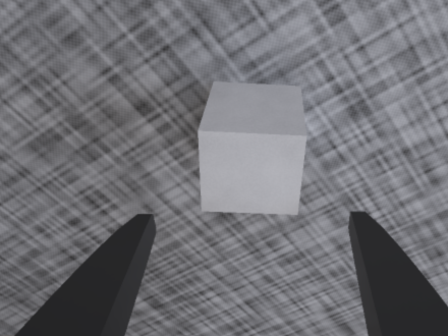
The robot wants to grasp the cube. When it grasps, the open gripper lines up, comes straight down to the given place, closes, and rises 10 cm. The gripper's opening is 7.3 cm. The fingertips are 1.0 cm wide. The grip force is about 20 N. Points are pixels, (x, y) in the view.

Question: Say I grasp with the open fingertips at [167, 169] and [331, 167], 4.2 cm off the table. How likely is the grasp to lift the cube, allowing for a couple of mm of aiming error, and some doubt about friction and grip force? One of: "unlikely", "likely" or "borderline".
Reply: borderline
